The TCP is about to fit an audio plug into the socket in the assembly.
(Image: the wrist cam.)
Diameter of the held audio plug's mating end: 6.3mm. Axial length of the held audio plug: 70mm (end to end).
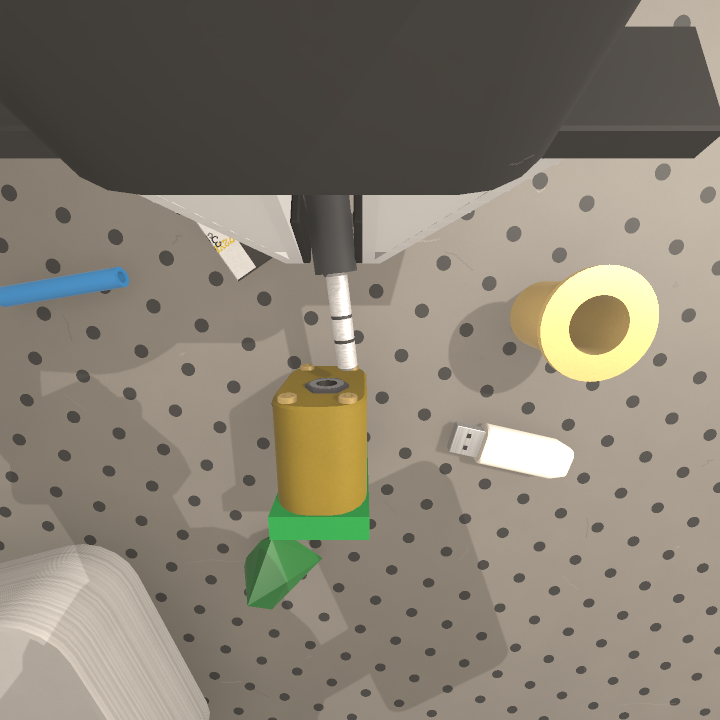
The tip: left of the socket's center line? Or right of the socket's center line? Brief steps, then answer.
Tip at [347, 368], socket at [326, 383]
Gap along the axis ≈ 4.3 mm
Pushed straight in, it lands at [348, 381]
Its miss has a component of 21.3 px right
Scale that way ≈ 3.13 px/mm
Offset = 21.3 / 3.13 = 6.8 mm
Final answer: Right
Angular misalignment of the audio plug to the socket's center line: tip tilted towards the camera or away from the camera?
Away
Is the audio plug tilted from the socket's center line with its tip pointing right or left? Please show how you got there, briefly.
Tip at [347, 368]
30 mm back along its center line: [336, 272]
If it were straight, that would be at [346, 271]
The difference has a component of 10.9 px left
At about 3.38 px/mm, that's 10.9 / 3.38 = 3.2 mm
Its tail end leans asin(3.2 / 30) = 6° that way, so its tip points right
Final answer: Right
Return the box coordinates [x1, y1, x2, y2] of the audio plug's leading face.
[341, 366, 354, 371]
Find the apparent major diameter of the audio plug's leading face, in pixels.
14
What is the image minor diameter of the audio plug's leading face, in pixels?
4
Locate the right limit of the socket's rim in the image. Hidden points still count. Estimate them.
[337, 382]
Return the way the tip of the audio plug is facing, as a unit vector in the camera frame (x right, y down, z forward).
[0.10, 0.95, 0.31]
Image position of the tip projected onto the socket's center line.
[326, 370]
